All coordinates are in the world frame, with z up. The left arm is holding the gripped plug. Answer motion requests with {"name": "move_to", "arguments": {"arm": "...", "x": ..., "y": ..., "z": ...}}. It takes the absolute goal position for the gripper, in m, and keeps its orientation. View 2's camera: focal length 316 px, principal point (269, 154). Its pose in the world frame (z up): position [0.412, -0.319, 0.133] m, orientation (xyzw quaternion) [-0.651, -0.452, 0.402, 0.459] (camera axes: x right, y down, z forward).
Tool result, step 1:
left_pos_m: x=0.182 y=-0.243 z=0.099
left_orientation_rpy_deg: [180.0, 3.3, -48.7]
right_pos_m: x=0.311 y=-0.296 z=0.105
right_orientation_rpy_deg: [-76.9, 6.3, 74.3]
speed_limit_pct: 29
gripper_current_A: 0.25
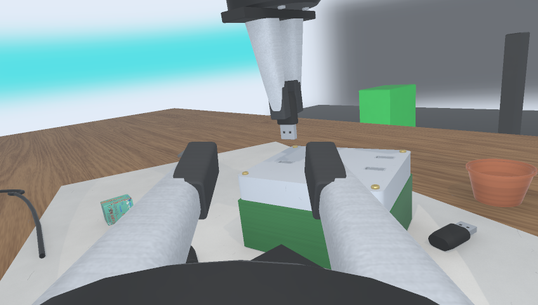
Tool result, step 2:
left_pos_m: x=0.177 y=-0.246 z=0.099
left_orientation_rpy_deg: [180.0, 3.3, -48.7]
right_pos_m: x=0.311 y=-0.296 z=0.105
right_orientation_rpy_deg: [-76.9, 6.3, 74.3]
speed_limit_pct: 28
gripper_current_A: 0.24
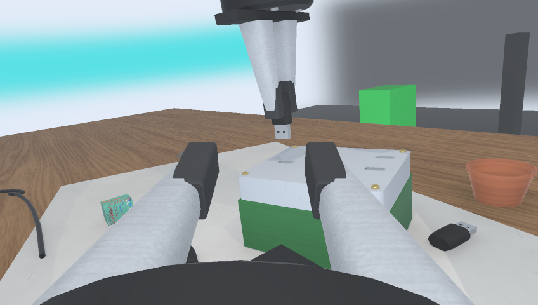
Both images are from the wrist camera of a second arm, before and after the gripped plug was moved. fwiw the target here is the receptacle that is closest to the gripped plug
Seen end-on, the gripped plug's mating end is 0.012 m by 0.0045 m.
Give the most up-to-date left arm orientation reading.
[180.0, 3.3, -48.7]

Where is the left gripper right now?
x=0.177 y=-0.246 z=0.099

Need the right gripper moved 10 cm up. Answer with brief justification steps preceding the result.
Now at x=0.311 y=-0.296 z=0.105
Move by x=0.000 y=0.000 z=0.100
x: 0.311 + 0.000 = 0.311
y: -0.296 + 0.000 = -0.296
z: 0.105 + 0.100 = 0.205
So: {"name": "move_to", "arguments": {"arm": "right", "x": 0.311, "y": -0.296, "z": 0.205}}

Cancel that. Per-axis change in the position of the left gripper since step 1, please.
x=-0.005 y=-0.003 z=0.000
